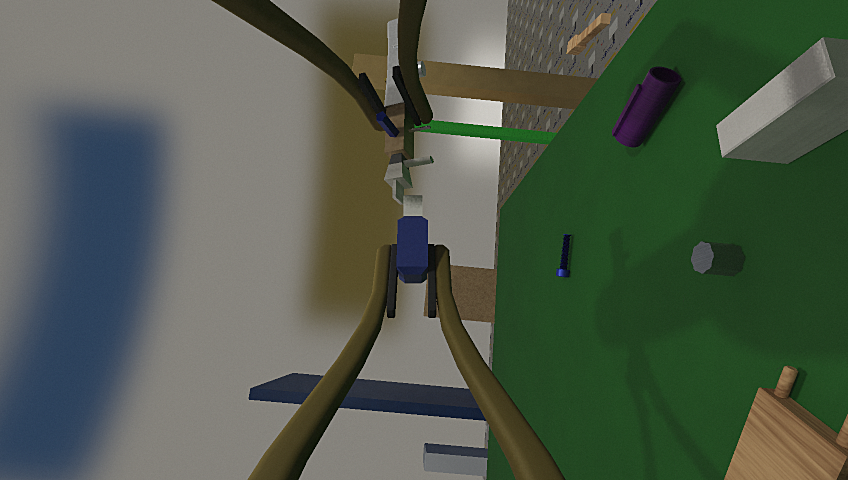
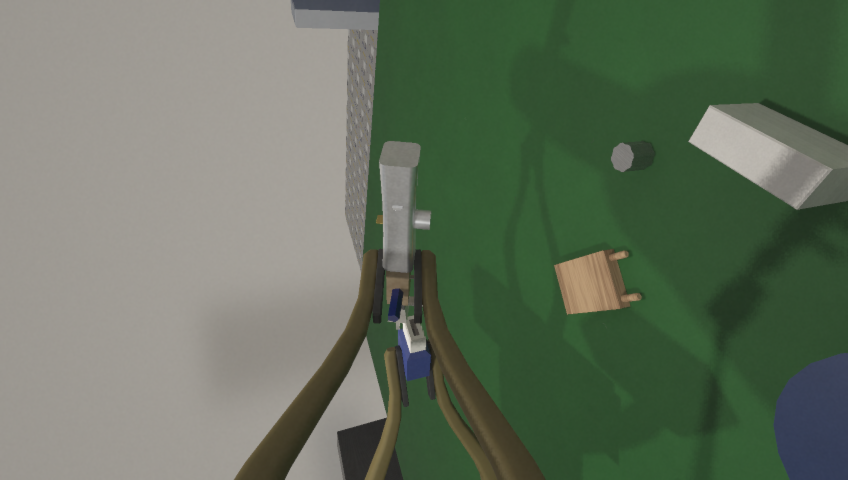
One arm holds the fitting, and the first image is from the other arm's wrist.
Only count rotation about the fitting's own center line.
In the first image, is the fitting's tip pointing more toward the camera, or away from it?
Toward

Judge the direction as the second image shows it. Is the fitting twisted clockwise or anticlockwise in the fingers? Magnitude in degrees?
Clockwise, 5°

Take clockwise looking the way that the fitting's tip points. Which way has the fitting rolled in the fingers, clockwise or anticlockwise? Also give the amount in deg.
Clockwise, 5°
